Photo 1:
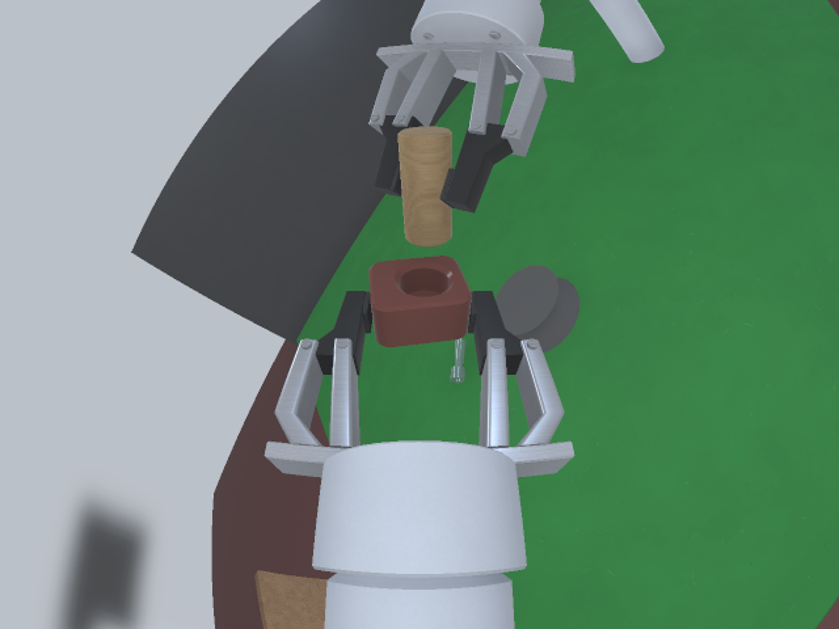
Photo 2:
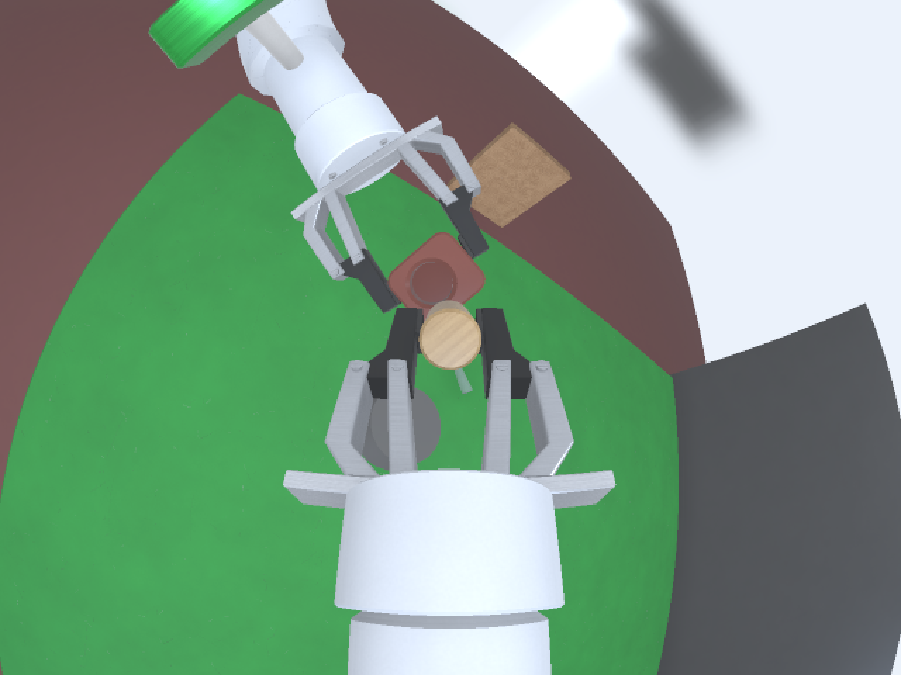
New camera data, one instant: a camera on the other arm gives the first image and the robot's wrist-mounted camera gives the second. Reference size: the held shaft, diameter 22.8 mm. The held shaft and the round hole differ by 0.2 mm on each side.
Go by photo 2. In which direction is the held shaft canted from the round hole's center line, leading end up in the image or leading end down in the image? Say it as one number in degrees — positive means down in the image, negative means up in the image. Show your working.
Leading end at (448, 322)
50 mm back along its center line: (450, 339)
If it were straight, that would be at (448, 343)
The difference has a component of 4.6 px up in the image
At about 2.67 px/mm, that's 4.6 / 2.67 = 1.7 mm
Its tail end leans asin(1.7 / 50) = 2° that way, so its leading end points down in the image
Final answer: 2

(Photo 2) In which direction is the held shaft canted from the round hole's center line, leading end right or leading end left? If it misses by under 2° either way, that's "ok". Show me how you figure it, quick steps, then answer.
Leading end at (448, 322)
50 mm back along its center line: (450, 339)
If it were straight, that would be at (448, 343)
The difference has a component of 1.8 px right
At about 2.73 px/mm, that's 1.8 / 2.73 = 0.7 mm
Its tail end leans asin(0.7 / 50) = 1° that way, so its leading end points left
Final answer: ok

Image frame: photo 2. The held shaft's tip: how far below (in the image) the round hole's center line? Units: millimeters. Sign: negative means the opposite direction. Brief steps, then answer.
Leading end at (448, 322), round hole at (431, 283)
Gap along the axis ≈ 10.1 mm
Pushed straight in, it lands at (448, 319)
Its miss has a component of 36.4 px down in the image
Scale that way ≈ 1.88 px/mm
Offset = 36.4 / 1.88 = 19.4 mm
Final answer: 19.4
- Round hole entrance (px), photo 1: (424, 278)
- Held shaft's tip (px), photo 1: (428, 236)
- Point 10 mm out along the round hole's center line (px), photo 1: (424, 259)
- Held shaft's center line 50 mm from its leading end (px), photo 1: (425, 134)
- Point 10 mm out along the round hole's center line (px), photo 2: (430, 284)
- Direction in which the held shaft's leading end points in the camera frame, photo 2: [-0.02, -0.16, 0.99]
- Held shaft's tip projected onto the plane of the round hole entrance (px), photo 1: (428, 254)

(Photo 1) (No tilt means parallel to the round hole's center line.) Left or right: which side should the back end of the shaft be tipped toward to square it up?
Right

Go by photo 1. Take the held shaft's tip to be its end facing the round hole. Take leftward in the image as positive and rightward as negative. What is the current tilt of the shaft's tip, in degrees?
-2°

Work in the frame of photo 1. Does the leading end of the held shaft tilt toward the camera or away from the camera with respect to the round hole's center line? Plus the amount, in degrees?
Away, 1°
